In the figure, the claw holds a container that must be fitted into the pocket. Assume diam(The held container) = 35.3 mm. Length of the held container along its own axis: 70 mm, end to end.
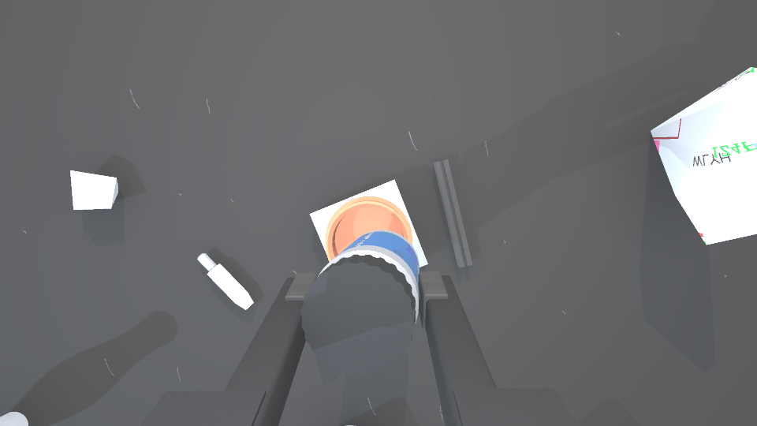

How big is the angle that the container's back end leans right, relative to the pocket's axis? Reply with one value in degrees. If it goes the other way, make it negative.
-6
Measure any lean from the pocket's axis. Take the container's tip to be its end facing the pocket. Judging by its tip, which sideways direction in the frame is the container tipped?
Right
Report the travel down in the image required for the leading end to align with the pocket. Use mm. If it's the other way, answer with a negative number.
-9.0
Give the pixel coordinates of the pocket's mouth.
(367, 244)
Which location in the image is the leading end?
(382, 265)
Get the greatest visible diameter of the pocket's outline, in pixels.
73
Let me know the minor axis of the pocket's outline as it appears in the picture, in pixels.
72
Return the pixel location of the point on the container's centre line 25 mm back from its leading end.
(376, 279)
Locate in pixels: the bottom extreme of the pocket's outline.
(368, 279)
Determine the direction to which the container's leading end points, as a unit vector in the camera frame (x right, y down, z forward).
[0.12, -0.08, 0.99]
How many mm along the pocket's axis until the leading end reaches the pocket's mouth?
Hard to tell from nearly end-on: probably 0 to 15 mm. A side view would help.
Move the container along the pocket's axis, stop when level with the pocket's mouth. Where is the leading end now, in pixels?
(382, 261)
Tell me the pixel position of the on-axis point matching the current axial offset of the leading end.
(367, 247)
